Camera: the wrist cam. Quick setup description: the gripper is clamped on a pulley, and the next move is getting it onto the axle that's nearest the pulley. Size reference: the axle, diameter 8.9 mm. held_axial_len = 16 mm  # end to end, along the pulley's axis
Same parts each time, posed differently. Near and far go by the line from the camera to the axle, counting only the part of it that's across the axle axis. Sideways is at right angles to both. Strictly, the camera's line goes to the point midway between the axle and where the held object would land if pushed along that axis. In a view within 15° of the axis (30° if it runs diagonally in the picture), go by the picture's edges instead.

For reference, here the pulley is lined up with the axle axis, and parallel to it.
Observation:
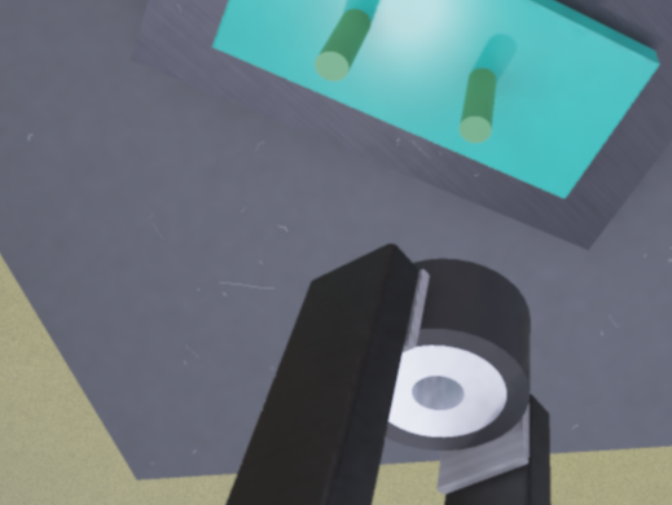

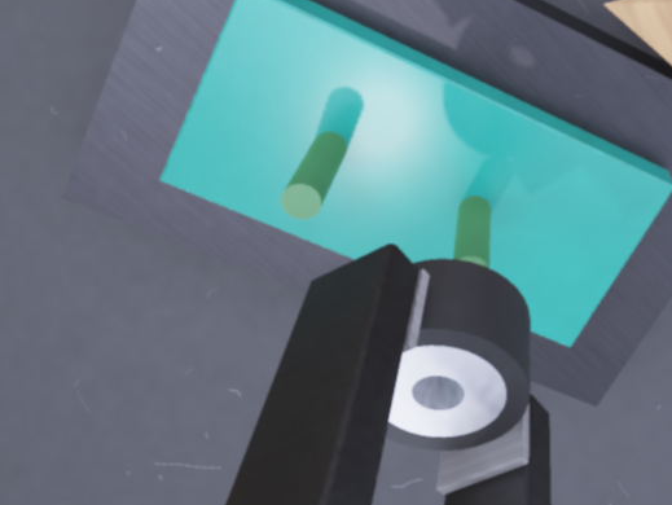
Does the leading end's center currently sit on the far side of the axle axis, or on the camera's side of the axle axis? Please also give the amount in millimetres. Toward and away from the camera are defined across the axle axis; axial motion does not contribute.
8.8 mm to the camera's side

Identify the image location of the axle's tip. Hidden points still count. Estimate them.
(470, 272)

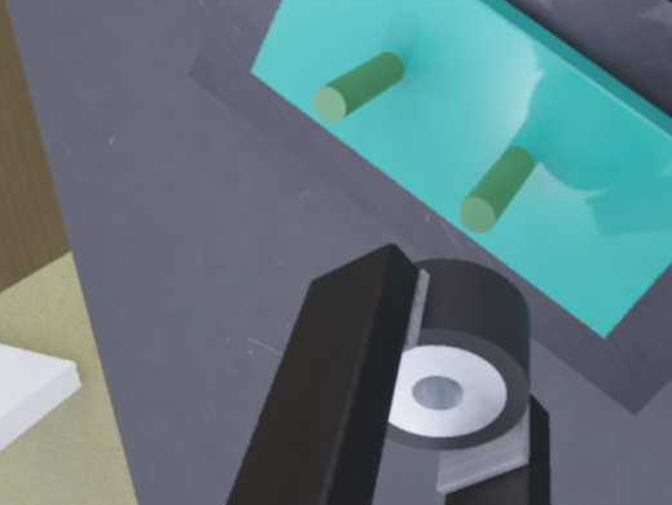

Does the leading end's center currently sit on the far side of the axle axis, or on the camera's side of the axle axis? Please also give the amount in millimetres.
5.3 mm to the far side

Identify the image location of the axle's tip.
(476, 215)

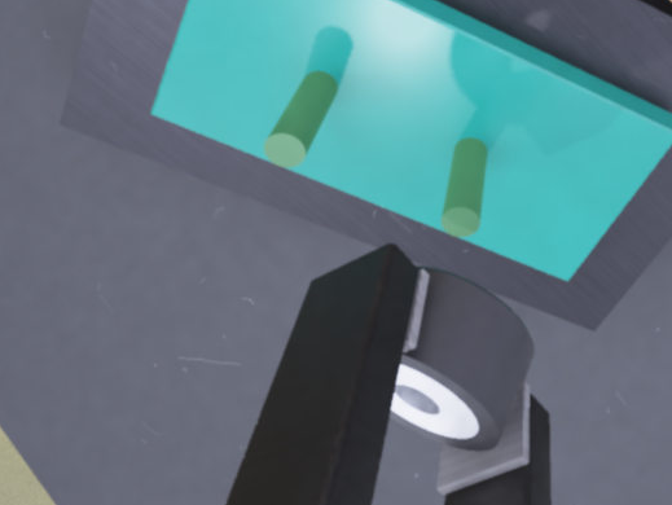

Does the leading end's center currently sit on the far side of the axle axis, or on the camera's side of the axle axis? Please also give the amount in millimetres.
2.0 mm to the camera's side

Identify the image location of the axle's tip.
(460, 222)
